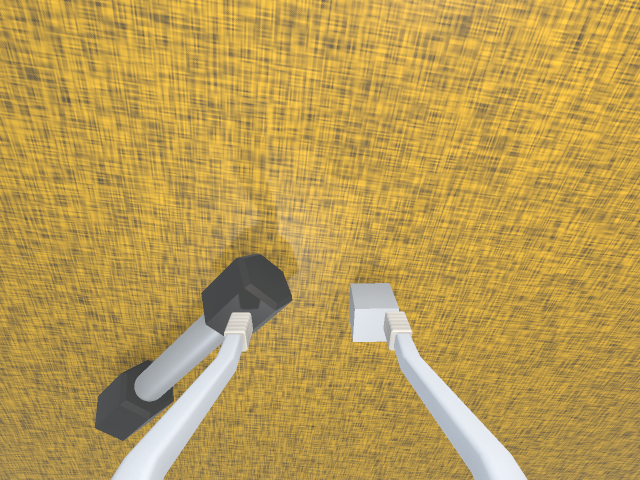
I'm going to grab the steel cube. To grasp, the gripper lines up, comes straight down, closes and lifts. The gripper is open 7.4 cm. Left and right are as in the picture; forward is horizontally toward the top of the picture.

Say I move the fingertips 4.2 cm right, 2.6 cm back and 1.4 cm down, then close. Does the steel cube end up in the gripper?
No.
